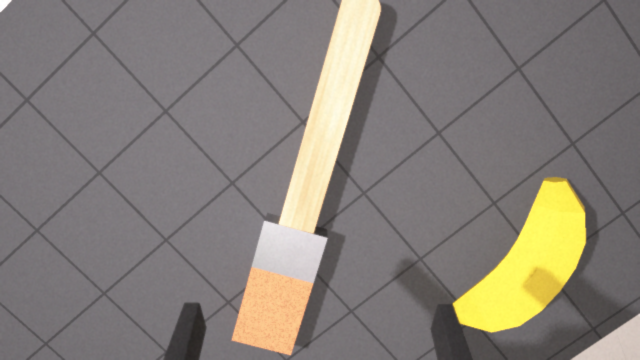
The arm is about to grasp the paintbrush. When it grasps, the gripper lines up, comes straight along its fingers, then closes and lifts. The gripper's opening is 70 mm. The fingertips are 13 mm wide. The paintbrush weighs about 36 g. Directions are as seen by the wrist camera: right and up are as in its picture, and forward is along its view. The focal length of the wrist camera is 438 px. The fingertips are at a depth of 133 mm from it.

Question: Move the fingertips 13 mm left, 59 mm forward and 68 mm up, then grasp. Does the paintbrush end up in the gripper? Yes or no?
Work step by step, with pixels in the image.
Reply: Open fingertips: (208, 118) and (368, 119)
Their height above the table: 28 mm
Way in: clear.
Between the pads: nothing. They close 14 mm short of it.
Answer: No

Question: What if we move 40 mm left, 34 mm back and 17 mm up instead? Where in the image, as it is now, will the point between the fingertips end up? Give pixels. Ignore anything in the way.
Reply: (143, 287)

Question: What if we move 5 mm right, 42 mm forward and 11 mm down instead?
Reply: (331, 310)

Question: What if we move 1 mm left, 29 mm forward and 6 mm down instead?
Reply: (315, 309)

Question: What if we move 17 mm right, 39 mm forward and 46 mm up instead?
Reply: (361, 167)

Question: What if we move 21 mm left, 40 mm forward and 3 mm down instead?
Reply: (265, 291)
